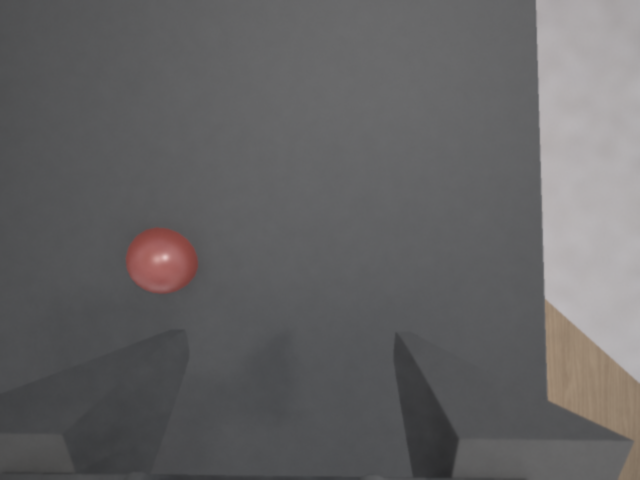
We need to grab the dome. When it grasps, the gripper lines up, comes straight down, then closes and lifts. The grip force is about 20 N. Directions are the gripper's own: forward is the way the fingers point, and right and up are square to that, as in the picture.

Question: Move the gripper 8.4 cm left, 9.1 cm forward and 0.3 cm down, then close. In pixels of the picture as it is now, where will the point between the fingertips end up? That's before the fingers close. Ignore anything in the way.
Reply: [151, 240]

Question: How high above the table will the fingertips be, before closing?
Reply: 1.3 cm

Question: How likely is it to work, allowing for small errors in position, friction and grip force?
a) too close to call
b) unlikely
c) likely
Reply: b
